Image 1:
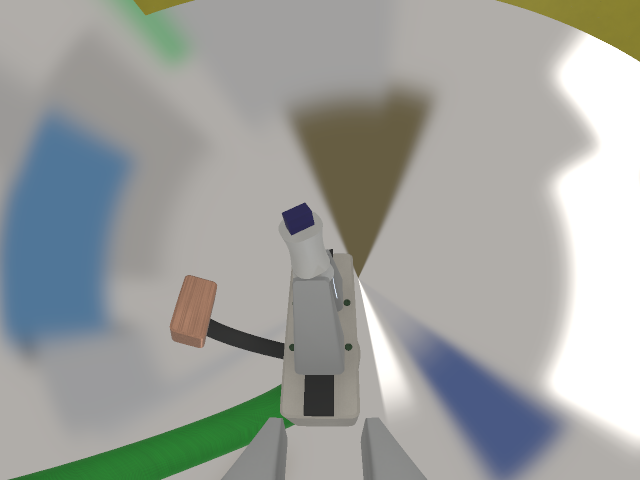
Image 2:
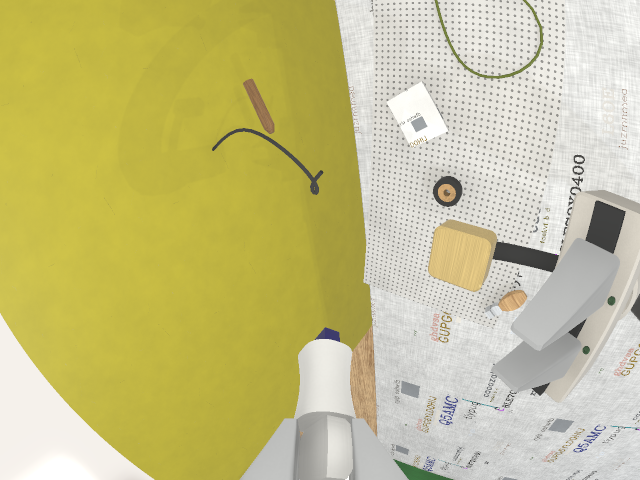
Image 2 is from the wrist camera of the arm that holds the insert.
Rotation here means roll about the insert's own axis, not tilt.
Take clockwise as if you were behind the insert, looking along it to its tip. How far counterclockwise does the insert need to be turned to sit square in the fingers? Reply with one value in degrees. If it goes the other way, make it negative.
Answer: 28
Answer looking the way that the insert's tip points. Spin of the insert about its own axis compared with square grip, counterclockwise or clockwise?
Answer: Clockwise
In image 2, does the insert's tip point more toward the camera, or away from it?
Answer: Away
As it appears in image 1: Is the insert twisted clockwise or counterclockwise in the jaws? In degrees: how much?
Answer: Counterclockwise, 28 degrees
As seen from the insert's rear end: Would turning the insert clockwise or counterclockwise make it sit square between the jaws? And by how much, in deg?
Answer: Counterclockwise, 28 degrees
